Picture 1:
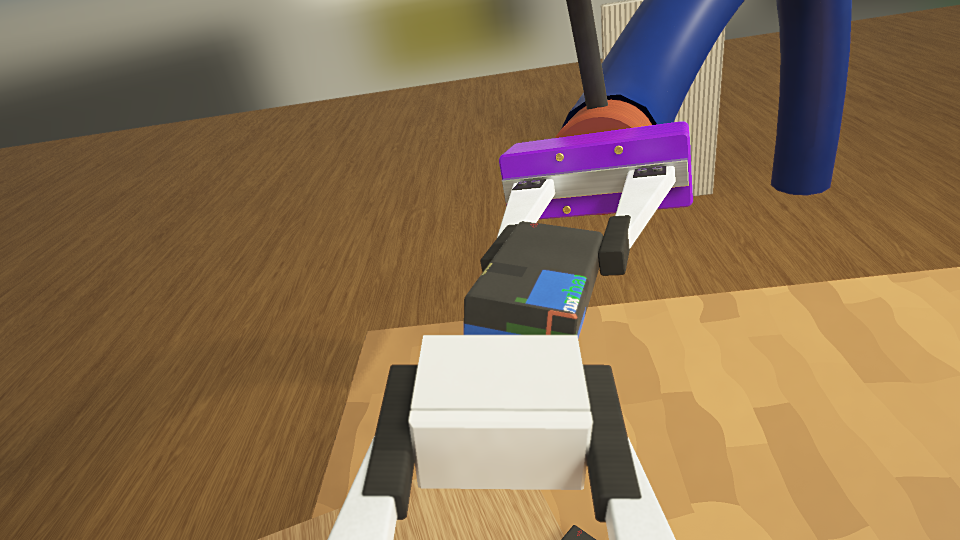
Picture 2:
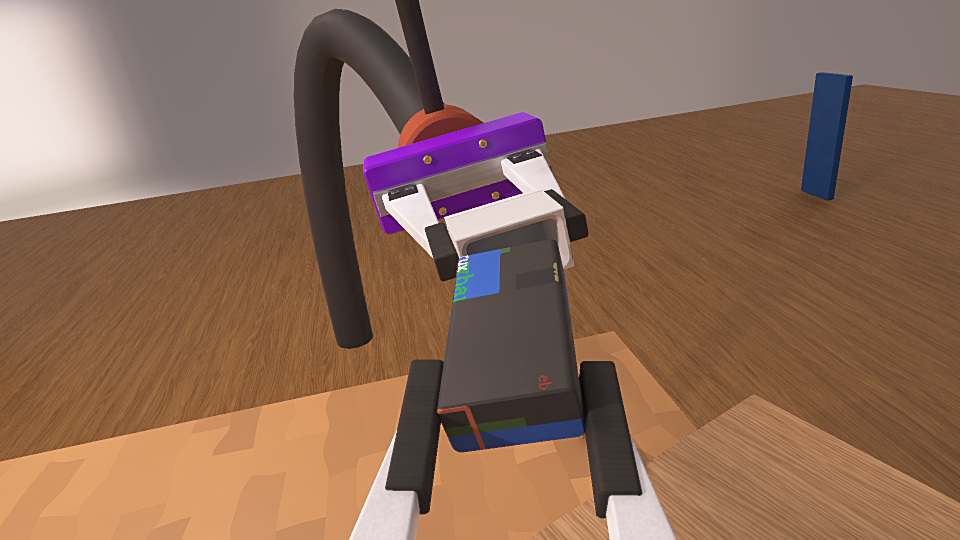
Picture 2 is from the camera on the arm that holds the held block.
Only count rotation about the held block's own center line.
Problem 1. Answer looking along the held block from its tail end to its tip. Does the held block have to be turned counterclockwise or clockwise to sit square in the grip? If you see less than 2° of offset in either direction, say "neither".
Clockwise

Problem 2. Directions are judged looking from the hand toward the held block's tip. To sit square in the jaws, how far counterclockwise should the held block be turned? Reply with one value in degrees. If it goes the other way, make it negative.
-13
